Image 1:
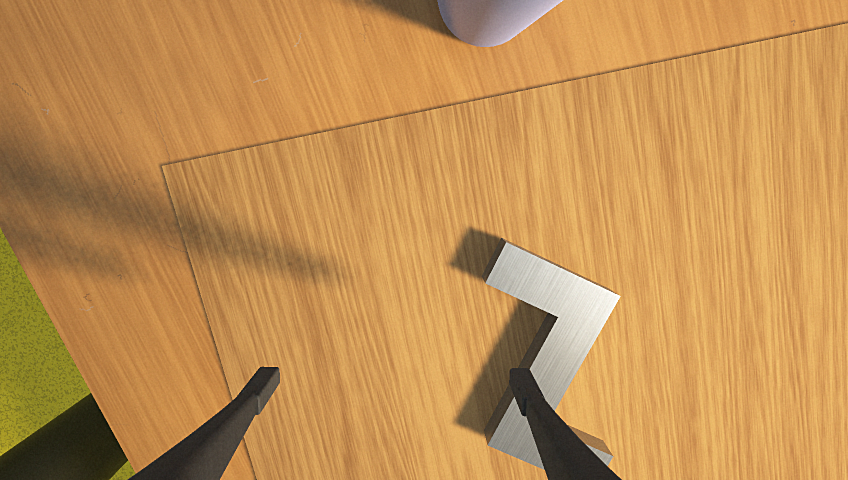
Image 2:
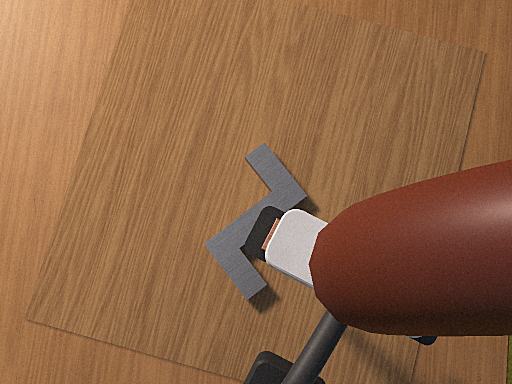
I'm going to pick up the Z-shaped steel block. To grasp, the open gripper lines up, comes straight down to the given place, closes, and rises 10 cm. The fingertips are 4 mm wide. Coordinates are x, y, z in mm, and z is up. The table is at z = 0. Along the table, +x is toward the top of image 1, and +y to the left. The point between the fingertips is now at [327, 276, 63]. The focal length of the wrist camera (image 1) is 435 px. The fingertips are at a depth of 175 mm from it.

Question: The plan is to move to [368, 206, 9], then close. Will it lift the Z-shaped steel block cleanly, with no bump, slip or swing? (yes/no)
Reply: no

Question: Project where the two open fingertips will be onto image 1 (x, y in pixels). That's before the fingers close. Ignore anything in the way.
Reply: [448, 248] and [629, 249]

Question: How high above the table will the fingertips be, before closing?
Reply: 9 mm
